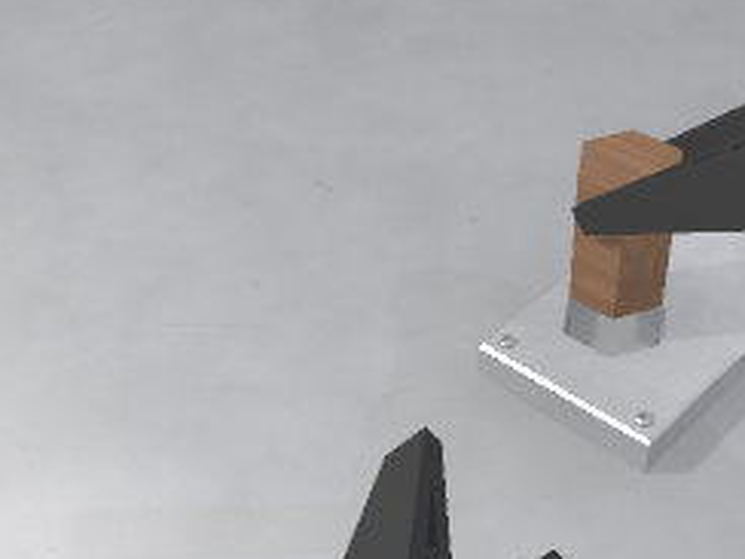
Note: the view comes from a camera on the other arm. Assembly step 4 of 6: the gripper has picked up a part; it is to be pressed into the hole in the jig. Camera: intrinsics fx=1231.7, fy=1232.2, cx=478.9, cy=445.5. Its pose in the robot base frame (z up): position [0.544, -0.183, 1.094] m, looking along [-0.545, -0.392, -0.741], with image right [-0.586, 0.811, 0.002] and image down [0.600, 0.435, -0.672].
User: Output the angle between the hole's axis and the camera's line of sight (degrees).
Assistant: 48°

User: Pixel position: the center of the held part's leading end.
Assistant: (617, 284)

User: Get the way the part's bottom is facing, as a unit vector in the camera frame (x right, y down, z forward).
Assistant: [0.00, 0.67, 0.74]

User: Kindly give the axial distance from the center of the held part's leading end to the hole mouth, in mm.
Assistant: 9 mm

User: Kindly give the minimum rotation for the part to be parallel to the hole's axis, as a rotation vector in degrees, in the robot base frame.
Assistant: [0, 0, 0]

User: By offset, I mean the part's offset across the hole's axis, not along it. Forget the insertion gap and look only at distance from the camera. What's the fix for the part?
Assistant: Move it toward the camera.

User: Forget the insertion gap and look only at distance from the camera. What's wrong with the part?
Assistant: Too far from the camera.

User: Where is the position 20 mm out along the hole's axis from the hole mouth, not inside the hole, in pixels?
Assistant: (621, 260)

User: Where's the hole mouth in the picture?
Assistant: (614, 319)

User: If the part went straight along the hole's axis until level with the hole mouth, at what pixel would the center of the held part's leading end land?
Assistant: (614, 310)

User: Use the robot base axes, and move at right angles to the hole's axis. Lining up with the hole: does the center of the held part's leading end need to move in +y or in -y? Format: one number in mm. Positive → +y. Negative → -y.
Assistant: 2

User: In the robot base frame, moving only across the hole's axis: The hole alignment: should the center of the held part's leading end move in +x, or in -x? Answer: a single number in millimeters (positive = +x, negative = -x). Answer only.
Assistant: 3

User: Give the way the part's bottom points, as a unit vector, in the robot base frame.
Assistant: [0.00, 0.00, -1.00]

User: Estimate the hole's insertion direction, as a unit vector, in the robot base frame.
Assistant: [0.00, 0.00, -1.00]

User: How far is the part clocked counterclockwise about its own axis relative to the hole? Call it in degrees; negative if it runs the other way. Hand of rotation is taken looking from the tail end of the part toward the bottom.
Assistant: 2
